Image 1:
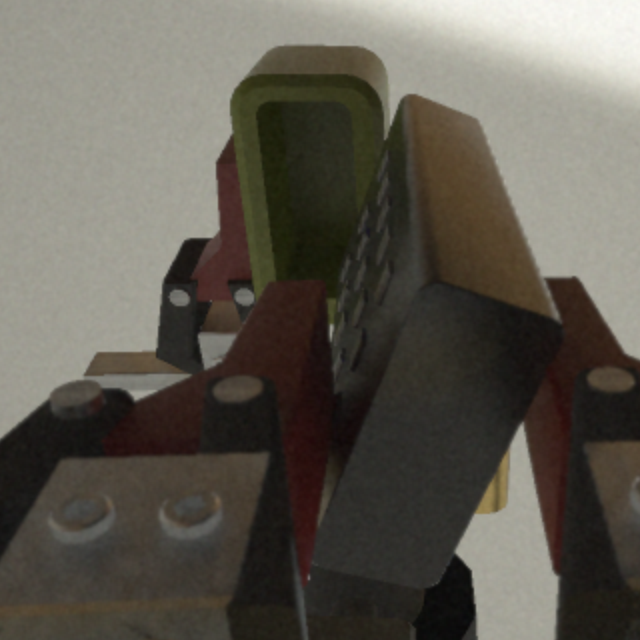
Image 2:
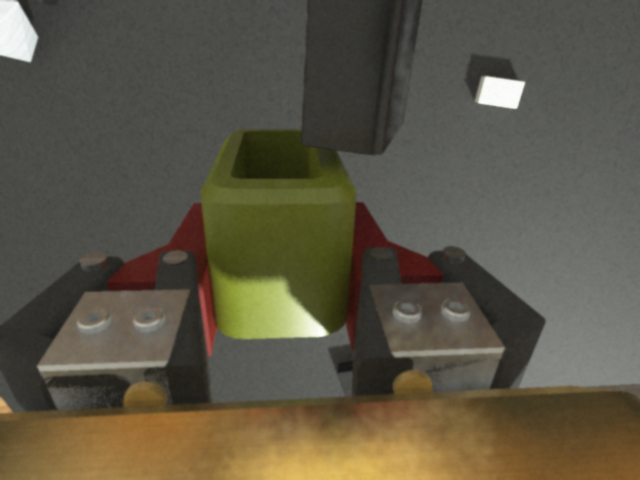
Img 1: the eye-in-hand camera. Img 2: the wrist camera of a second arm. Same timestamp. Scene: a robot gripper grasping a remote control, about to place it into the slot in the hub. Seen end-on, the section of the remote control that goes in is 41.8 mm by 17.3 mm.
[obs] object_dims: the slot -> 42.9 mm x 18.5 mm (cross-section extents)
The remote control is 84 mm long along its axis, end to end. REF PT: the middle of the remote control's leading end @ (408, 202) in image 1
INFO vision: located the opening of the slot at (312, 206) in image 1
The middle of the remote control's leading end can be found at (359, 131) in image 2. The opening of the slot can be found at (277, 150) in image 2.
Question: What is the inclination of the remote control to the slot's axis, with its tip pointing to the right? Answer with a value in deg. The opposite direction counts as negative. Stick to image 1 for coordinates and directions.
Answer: -2
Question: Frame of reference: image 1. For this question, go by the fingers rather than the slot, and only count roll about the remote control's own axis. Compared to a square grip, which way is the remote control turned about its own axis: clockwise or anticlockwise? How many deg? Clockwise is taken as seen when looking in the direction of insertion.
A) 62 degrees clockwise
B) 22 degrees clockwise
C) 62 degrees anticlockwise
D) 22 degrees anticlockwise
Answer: B
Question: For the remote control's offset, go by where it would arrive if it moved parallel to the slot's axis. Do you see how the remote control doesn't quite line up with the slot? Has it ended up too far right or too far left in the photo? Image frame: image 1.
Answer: It's ended up too far right.
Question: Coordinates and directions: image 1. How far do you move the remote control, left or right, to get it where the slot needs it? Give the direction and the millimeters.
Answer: 19 mm left
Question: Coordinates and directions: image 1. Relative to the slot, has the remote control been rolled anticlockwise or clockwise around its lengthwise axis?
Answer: Clockwise
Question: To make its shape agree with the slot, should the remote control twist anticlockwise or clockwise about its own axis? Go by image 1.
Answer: Anticlockwise
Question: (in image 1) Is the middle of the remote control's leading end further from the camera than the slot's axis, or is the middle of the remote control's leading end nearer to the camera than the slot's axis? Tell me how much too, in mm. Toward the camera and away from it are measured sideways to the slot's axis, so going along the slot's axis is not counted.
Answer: Nearer, 6 mm
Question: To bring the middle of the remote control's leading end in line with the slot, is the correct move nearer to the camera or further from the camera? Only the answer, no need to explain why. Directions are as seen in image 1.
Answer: Further
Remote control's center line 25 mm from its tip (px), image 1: (412, 251)
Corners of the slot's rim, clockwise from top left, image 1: (254, 101), (350, 101), (363, 298), (278, 300)
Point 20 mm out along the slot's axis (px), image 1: (300, 244)
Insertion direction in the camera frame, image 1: [-0.08, -0.50, 0.86]
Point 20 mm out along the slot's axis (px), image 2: (275, 58)
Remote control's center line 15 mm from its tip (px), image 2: (366, 64)
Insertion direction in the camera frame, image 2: [-0.02, 0.89, 0.46]
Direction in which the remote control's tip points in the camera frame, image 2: [-0.06, 0.89, 0.45]
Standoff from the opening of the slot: 4 mm
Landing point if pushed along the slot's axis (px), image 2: (358, 148)
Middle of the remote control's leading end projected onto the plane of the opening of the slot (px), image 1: (408, 195)
